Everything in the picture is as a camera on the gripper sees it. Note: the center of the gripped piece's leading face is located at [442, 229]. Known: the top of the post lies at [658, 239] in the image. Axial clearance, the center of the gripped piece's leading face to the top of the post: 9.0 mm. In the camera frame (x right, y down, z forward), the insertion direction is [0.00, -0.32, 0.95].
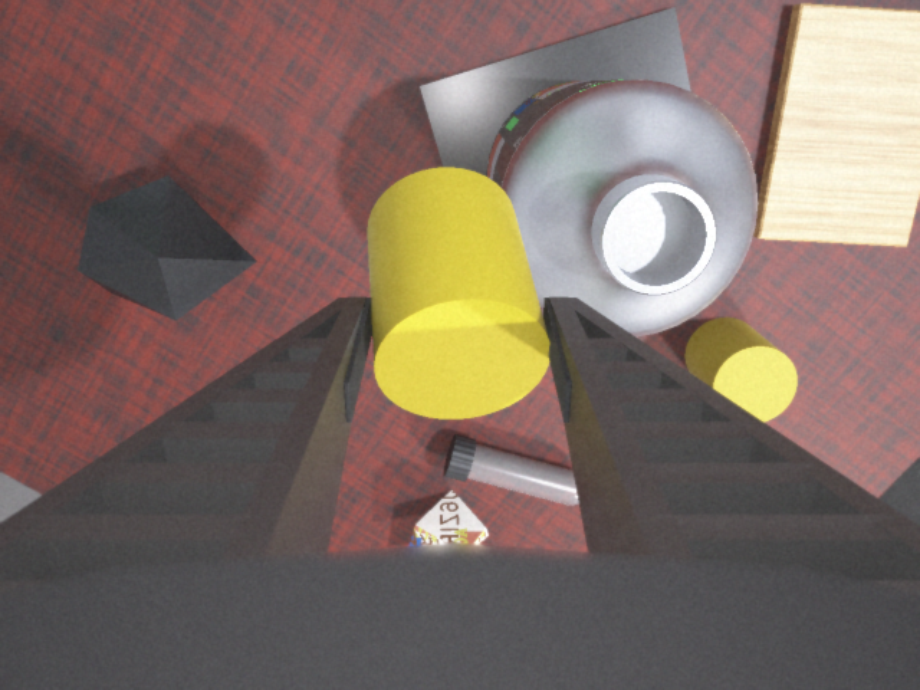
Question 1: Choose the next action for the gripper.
Swing the gripped piece's rear end 6 deg left and 28 deg up in the image, pivoting on its leading end. Move the gripped piece 36.5 mm right and 3.3 mm down in the image. Then push it straight on.
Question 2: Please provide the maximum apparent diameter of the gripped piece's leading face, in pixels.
148 px
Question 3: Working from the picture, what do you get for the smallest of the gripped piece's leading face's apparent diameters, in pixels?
118 px
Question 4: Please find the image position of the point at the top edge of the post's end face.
[664, 180]
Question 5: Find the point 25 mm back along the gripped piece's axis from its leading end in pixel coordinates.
[460, 345]
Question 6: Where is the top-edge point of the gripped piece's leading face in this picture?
[445, 166]
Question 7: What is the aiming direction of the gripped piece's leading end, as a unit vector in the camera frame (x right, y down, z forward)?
[-0.11, -0.72, 0.68]
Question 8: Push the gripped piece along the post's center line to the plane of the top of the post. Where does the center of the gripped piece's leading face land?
[443, 220]
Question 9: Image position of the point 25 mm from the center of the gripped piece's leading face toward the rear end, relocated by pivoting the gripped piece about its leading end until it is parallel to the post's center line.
[438, 265]
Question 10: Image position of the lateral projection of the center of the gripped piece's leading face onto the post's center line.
[673, 250]
